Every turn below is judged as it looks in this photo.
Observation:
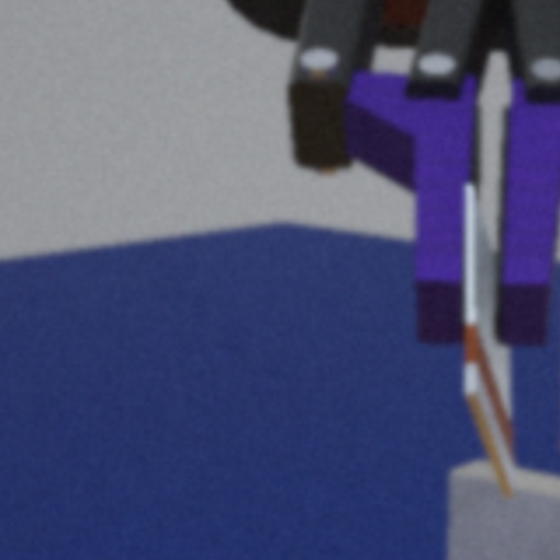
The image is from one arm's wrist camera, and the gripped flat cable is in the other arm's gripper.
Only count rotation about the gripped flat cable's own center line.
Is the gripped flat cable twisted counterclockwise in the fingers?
Yes
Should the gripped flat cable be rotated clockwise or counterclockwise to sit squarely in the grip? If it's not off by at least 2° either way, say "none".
Clockwise
